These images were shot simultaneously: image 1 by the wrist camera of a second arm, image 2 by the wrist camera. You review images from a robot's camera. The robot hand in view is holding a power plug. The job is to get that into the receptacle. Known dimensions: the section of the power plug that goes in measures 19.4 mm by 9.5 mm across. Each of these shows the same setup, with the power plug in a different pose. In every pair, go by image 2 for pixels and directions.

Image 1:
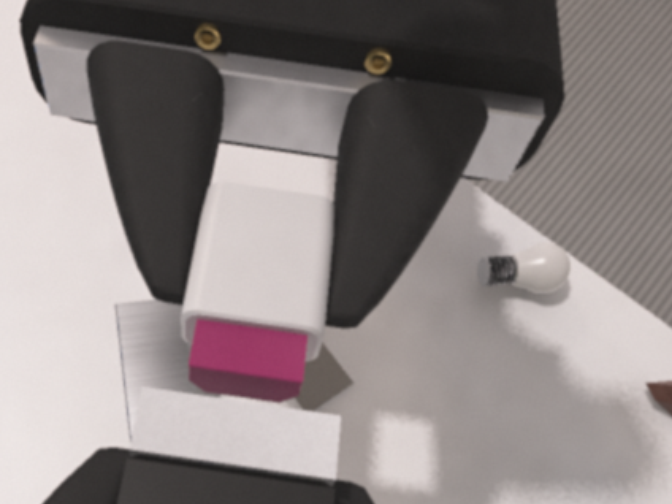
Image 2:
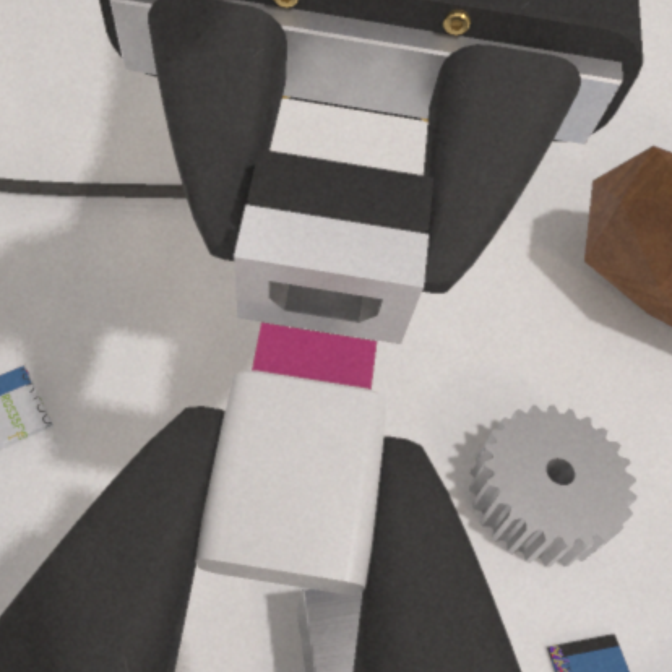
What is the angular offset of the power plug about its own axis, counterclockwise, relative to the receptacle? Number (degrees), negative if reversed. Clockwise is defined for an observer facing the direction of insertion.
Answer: 0
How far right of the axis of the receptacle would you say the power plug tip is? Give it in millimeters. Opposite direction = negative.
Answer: 0.0
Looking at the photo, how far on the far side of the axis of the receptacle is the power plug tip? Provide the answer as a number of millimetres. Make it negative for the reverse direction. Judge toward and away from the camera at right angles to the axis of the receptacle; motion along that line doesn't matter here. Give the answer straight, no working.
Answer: 0.0
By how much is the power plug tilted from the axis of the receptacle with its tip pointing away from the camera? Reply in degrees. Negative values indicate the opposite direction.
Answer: 0
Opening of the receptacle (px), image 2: (323, 303)
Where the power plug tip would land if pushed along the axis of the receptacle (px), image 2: (323, 303)

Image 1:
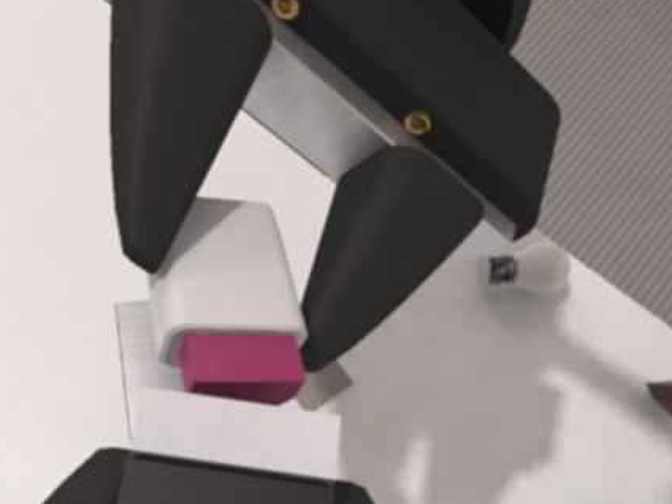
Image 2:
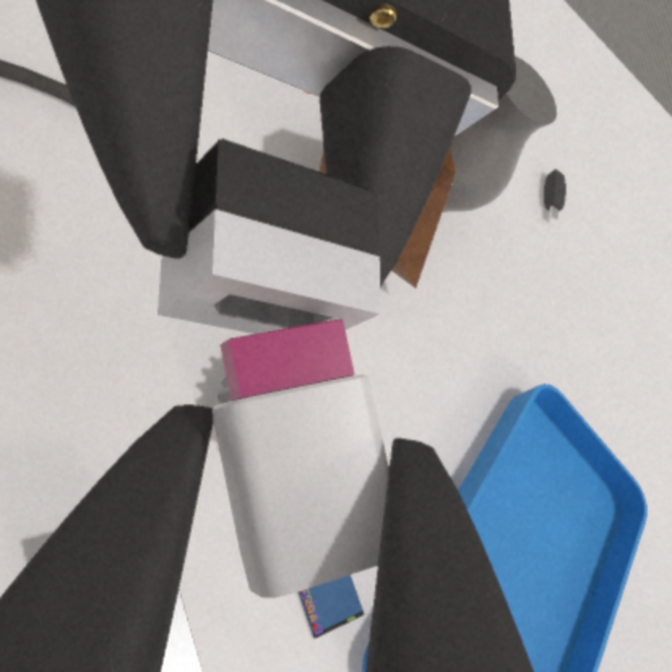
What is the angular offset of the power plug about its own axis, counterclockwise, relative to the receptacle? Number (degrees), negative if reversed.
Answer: 13
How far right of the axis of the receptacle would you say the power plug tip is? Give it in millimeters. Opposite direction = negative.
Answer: 1.6
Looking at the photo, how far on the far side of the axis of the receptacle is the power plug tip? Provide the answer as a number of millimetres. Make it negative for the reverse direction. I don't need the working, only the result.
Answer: -3.2
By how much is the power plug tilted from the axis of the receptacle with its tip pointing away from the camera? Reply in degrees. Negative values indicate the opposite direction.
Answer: -13
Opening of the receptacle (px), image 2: (268, 314)
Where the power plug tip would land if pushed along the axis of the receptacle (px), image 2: (278, 308)

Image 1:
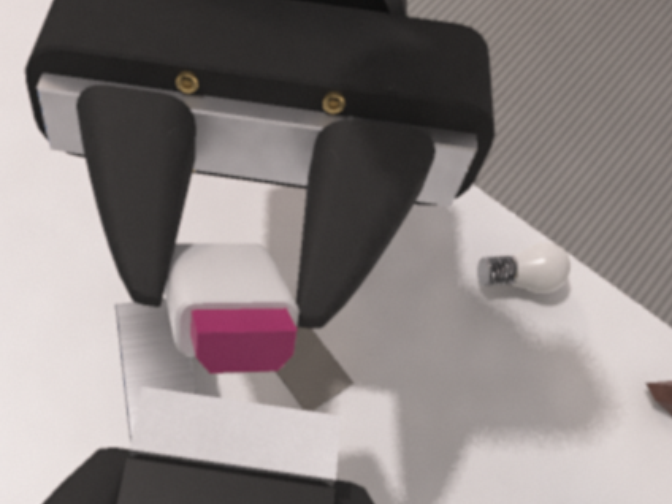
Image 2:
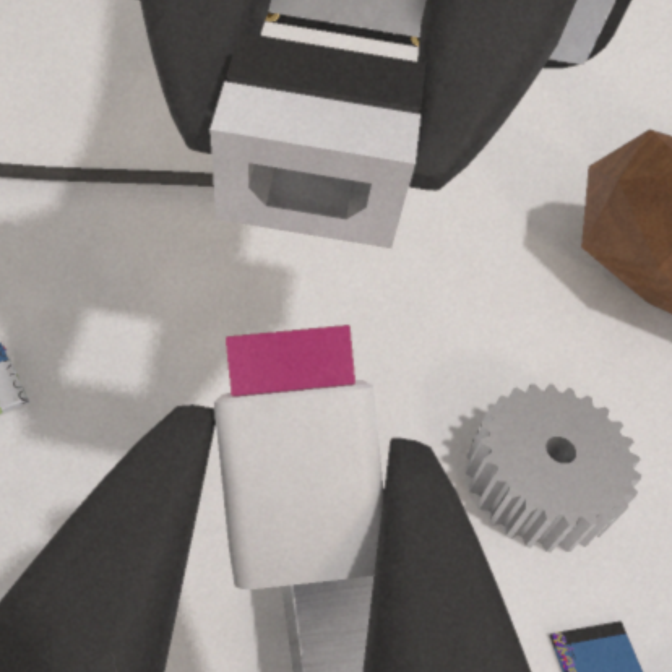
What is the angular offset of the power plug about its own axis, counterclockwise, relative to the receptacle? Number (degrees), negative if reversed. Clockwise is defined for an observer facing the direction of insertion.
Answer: 1
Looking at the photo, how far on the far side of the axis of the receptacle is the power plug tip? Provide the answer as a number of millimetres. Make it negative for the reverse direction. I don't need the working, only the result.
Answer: 10.0
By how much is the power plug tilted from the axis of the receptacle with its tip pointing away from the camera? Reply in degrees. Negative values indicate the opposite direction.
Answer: -30
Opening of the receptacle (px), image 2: (307, 193)
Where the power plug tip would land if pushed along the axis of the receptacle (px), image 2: (306, 232)
